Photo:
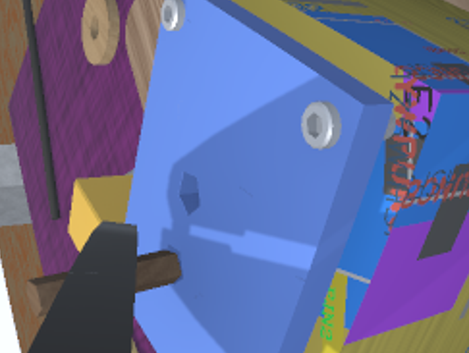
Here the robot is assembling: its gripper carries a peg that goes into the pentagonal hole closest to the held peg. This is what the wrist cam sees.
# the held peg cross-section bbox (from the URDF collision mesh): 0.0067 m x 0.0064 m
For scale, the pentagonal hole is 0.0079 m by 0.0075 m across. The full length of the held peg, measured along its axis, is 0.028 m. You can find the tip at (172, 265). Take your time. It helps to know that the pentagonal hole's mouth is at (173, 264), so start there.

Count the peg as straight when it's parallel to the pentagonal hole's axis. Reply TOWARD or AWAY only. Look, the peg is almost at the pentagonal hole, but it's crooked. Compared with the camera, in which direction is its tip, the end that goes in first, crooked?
AWAY
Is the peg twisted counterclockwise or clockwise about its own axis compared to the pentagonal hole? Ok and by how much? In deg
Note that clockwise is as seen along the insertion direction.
7.0° counterclockwise
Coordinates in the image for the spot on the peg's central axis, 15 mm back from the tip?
(101, 282)
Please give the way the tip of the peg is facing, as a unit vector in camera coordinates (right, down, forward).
[0.83, -0.11, 0.54]
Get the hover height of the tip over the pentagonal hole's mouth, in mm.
0
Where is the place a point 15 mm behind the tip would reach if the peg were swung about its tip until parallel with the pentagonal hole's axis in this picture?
(98, 276)
